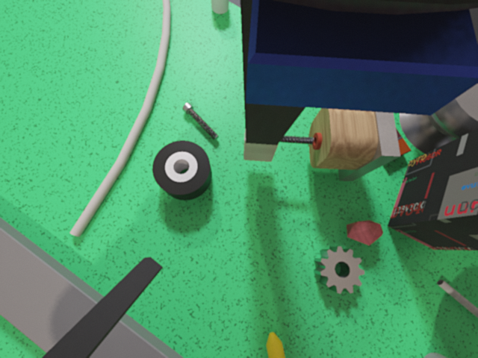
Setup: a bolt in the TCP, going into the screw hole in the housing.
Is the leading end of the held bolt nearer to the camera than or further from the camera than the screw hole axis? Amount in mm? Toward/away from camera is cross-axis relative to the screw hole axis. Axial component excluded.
0.1 mm nearer
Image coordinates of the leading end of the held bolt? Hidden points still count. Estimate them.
(312, 141)
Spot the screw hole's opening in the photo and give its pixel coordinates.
(315, 141)
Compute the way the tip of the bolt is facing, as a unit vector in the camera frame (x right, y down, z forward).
[1.00, 0.07, -0.02]
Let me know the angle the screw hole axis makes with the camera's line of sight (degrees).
71
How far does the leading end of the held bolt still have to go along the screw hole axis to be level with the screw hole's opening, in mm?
1.7 mm
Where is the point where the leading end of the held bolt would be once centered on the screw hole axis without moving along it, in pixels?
(312, 141)
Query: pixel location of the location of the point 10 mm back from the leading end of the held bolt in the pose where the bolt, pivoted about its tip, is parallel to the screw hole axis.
(296, 140)
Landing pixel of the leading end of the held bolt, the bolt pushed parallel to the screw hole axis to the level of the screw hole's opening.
(315, 141)
